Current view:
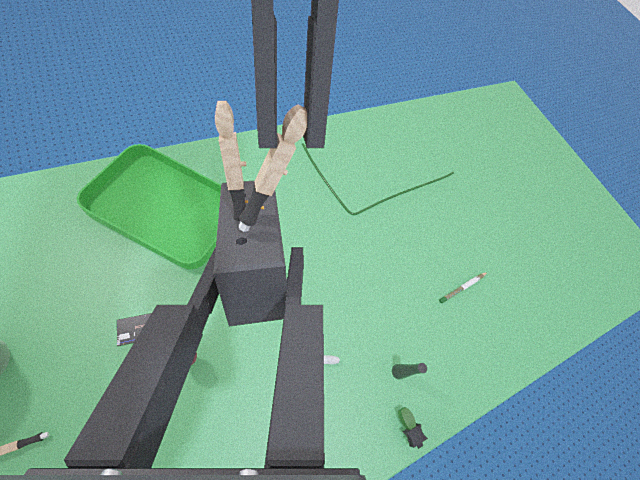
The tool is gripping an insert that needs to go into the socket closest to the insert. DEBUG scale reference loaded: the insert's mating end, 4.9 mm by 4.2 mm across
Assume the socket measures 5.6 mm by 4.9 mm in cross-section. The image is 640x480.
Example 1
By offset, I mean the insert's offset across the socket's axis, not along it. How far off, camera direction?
4.1 mm too far from the camera.

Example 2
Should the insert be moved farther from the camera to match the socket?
No

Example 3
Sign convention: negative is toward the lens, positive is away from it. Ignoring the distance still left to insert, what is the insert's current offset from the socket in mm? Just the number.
4.1

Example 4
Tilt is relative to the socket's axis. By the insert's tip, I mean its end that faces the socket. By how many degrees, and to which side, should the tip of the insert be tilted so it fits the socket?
27° to the right

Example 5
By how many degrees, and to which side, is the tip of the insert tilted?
27° to the left

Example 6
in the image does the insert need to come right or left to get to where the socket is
left

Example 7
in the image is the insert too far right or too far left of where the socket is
too far right

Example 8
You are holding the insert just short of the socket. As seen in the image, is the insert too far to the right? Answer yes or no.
Yes
